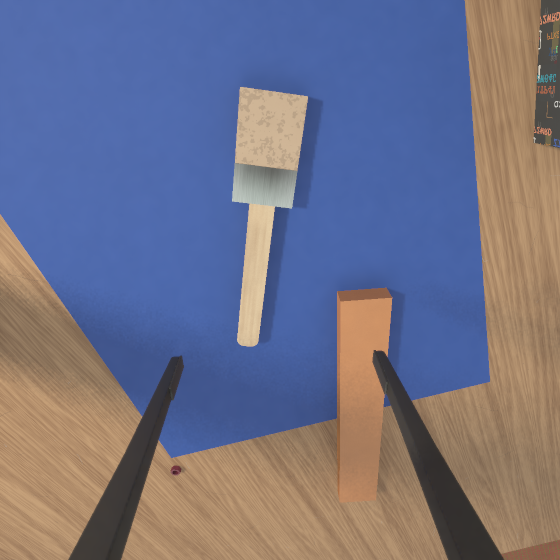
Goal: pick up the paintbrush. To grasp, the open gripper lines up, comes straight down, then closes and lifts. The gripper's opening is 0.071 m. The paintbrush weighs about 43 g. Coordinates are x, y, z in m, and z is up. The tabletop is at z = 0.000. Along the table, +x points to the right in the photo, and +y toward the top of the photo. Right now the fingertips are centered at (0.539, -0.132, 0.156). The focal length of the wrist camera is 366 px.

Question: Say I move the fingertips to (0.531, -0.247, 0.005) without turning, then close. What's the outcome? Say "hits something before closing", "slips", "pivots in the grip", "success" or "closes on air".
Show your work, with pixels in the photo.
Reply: Open fingertips: (226, 350) and (307, 348)
Their height above the table: 0.005 m
Way in: clear.
Between the pads: nothing. They close 0.006 m to the side of it.
Answer: closes on air

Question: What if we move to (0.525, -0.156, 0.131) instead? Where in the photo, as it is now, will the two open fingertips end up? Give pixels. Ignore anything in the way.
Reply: (170, 367) and (322, 363)

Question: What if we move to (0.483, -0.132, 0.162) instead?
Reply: (22, 373) and (221, 367)

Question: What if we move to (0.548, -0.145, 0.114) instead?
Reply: (224, 326) and (367, 322)

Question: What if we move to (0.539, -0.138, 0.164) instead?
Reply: (180, 387) and (375, 381)
